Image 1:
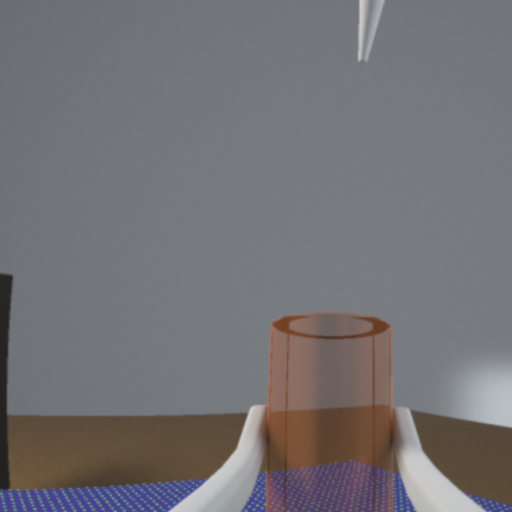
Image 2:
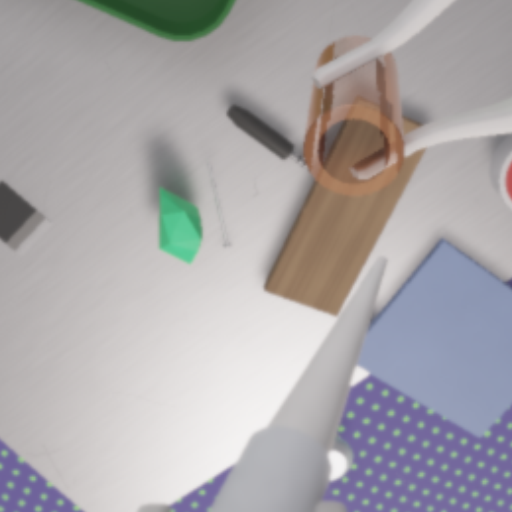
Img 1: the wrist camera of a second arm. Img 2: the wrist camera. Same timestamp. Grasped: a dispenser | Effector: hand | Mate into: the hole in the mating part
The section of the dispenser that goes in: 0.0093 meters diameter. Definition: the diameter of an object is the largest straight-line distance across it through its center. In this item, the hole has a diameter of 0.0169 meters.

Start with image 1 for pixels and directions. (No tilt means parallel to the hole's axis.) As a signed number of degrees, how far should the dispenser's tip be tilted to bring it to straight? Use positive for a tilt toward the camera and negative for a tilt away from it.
-13°
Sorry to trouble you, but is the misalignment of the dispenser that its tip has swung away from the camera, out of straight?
No
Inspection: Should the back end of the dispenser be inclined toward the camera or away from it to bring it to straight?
The back end should be inclined 13° toward the camera.
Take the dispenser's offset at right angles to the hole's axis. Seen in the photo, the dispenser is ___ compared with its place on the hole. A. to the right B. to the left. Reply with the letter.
A
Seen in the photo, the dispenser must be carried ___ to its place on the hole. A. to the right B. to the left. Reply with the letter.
B
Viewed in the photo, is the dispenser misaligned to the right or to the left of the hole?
Right
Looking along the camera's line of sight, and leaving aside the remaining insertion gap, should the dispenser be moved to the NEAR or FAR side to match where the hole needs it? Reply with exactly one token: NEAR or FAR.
FAR
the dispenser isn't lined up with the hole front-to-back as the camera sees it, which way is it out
forward, toward the camera
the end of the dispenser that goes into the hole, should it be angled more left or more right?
right
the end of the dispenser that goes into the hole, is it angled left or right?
left
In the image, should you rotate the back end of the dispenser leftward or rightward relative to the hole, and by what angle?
Leftward, 5°
